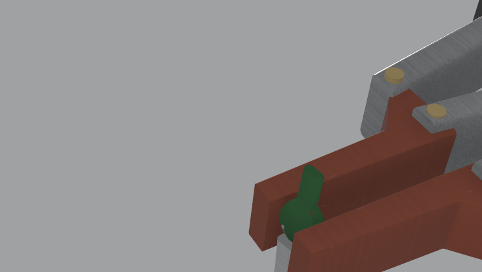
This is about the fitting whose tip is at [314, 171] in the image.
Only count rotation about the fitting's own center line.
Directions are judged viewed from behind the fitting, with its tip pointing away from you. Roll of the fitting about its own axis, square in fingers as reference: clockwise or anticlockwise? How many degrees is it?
Clockwise, 12 deg

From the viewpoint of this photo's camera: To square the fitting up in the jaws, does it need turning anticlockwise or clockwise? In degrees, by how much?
Clockwise, 12 deg
